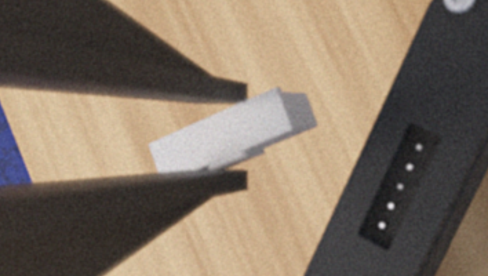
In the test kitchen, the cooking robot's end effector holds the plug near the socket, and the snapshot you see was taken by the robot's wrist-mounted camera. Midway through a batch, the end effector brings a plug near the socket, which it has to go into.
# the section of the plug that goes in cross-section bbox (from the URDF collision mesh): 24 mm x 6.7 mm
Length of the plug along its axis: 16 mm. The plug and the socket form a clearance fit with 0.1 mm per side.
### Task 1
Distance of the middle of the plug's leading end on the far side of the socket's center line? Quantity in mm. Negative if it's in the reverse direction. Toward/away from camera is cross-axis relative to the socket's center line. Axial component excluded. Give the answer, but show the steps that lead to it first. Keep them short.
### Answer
Leading end at (255, 133), socket at (398, 187)
Gap along the axis ≈ 14.7 mm
Pushed straight in, it lands at (283, 133)
Its miss has a component of 107.6 px further from the camera
Scale that way ≈ 4.91 px/mm
Offset = 107.6 / 4.91 = 21.9 mm
=> +21.9
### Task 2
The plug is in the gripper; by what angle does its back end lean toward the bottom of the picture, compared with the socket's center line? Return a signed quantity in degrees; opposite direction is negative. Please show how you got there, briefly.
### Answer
Leading end at (255, 133)
10 mm back along its center line: (232, 135)
If it were straight, that would be at (233, 133)
The difference has a component of 2.2 px toward the bottom of the picture
At about 5.83 px/mm, that's 2.2 / 5.83 = 0.4 mm
Its back end leans asin(0.4 / 10) = 2° that way, so its leading end points toward the top of the picture
=> +2
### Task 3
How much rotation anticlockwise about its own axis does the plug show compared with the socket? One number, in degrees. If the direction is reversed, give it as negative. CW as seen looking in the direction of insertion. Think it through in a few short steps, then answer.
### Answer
Across its leading end, its midline runs from (249, 116) to (261, 150)
Matched to the socket, that would run from (240, 125) to (270, 140)
So it's rolled about 44° clockwise
=> -44
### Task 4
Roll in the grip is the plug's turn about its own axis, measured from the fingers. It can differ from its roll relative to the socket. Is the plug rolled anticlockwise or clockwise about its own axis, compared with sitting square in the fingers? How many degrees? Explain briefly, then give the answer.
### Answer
Across its leading end, its midline runs from (249, 116) to (261, 150)
Square in the fingers, that would run from (255, 114) to (255, 151)
So it's rolled about 21° anticlockwise
=> Anticlockwise, 21°
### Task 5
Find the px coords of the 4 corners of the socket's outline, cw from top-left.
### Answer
(409, 121), (442, 137), (387, 251), (356, 234)
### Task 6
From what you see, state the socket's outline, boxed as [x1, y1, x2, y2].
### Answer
[356, 121, 442, 251]
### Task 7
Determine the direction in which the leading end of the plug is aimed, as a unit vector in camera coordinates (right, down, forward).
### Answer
[0.39, -0.05, 0.92]
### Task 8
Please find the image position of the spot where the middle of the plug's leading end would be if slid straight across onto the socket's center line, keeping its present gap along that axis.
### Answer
(380, 193)
